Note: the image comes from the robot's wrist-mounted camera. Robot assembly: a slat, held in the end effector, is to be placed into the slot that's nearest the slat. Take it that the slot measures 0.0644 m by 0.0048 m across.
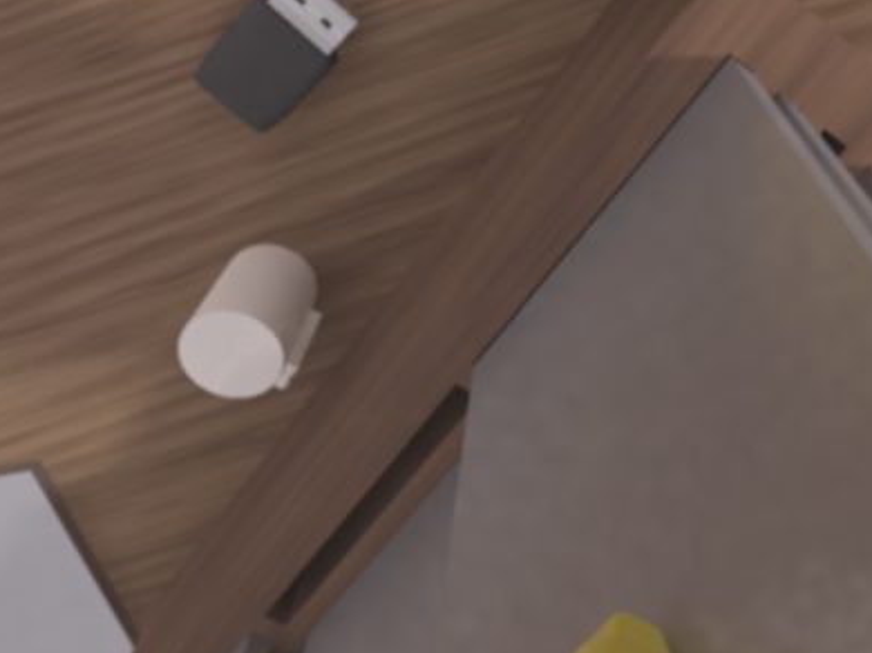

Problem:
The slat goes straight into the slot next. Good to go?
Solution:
Yes. It's lined up and straight, so guide it straight in.
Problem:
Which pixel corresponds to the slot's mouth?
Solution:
(603, 228)
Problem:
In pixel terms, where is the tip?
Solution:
(604, 229)
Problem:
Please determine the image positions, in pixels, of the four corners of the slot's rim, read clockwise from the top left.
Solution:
(729, 53), (754, 73), (495, 378), (471, 364)
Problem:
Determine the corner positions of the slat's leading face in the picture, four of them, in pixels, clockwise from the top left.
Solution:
(730, 56), (753, 74), (496, 378), (474, 365)
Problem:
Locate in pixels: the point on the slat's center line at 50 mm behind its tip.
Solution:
(629, 434)
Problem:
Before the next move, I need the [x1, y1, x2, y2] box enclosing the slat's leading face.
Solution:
[474, 56, 753, 378]
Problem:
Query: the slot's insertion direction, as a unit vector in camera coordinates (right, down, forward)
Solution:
[-0.04, -0.43, 0.90]
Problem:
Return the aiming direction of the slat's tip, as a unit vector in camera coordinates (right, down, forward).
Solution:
[-0.04, -0.43, 0.90]
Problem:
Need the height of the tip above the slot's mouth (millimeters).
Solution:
0.2 mm
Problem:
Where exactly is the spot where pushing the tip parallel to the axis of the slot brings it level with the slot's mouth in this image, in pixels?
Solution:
(604, 229)
